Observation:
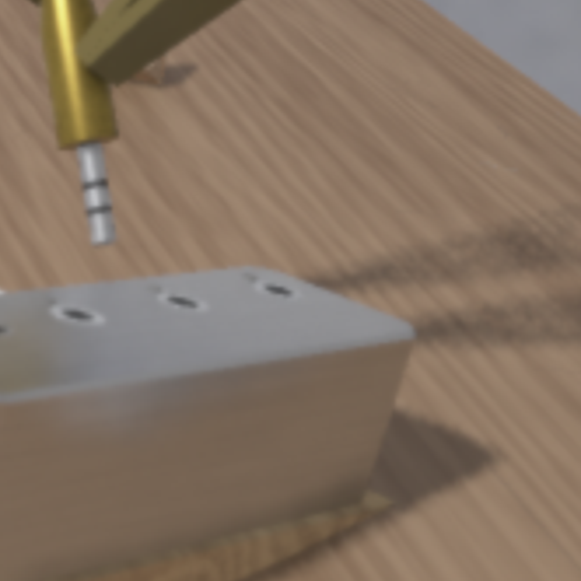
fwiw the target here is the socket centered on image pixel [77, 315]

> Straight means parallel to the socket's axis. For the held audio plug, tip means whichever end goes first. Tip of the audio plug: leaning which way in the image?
Right

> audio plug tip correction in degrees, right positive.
-22.8

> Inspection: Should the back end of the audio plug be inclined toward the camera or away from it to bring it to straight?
The back end should be inclined 19.8° toward the camera.

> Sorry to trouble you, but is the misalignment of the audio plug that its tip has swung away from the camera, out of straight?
No

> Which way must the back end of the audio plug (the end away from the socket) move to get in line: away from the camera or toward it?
Toward it

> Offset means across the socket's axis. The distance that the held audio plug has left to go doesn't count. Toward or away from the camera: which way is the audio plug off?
Away from the camera

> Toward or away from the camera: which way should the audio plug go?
Toward the camera

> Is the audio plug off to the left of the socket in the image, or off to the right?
It's off to the right.

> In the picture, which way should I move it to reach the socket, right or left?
left
